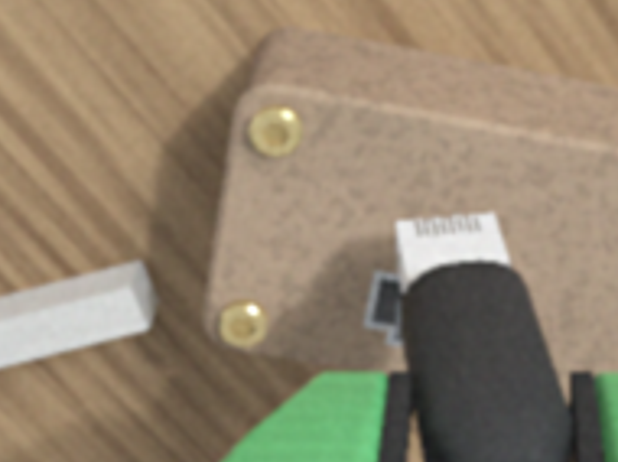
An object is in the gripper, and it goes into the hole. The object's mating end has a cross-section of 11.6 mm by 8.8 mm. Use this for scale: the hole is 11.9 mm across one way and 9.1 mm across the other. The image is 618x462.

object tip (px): (445, 240)
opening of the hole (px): (420, 307)
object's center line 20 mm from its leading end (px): (471, 340)
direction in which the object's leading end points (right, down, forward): [-0.17, -0.41, 0.90]

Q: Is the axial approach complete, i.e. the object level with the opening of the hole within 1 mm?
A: no
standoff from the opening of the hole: 8.7 mm
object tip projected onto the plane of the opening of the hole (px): (445, 205)

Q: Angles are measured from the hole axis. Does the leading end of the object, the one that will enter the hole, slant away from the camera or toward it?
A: toward

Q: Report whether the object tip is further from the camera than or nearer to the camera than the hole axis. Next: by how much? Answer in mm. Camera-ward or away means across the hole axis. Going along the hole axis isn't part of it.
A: 15.1 mm nearer

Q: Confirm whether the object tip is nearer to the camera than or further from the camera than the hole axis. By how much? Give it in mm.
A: 15.1 mm nearer

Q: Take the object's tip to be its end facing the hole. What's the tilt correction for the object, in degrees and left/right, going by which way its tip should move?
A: 8° right

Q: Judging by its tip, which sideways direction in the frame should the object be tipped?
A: Right

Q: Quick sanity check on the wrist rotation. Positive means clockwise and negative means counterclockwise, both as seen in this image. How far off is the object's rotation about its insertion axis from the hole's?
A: -12°
